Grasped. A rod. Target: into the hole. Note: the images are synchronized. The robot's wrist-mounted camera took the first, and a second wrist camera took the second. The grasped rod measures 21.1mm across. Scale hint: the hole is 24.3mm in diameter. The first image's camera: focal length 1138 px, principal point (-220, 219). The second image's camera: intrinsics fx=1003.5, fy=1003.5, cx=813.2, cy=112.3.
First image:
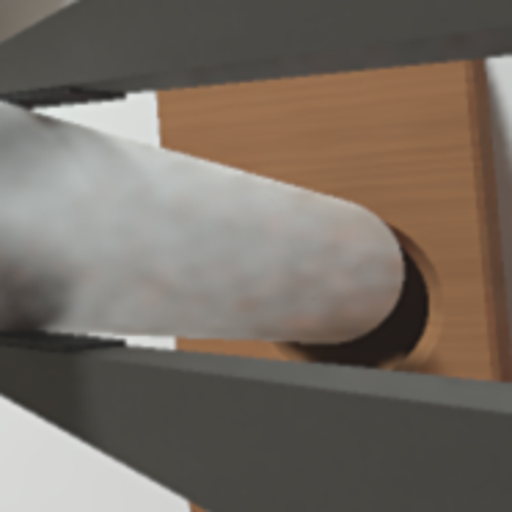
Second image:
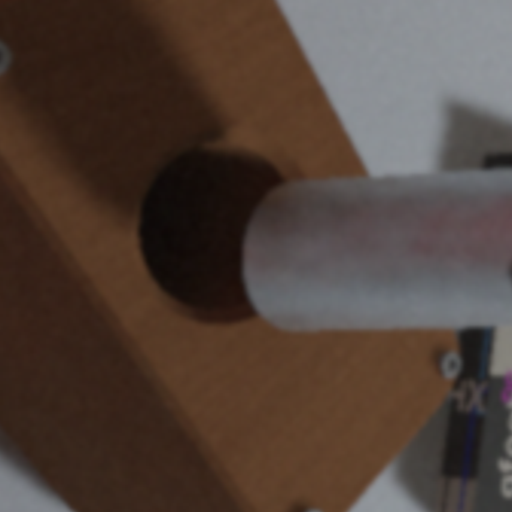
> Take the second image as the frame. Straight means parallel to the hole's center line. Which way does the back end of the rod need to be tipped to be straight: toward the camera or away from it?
The back end needs to be tipped toward the camera.
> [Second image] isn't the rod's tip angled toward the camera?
yes
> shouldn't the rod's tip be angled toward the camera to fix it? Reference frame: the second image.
no
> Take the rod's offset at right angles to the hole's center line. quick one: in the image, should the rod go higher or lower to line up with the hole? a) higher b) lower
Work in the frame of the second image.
a
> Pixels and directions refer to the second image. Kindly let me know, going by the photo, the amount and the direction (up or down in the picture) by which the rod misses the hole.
Down, 4.5 mm
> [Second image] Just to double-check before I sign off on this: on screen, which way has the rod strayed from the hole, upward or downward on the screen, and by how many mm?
Downward, 4.5 mm
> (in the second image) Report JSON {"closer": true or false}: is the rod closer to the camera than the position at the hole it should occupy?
{"closer": false}
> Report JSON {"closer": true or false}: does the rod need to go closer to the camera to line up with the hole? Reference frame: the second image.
{"closer": true}
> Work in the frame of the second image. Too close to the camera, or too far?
Too far.
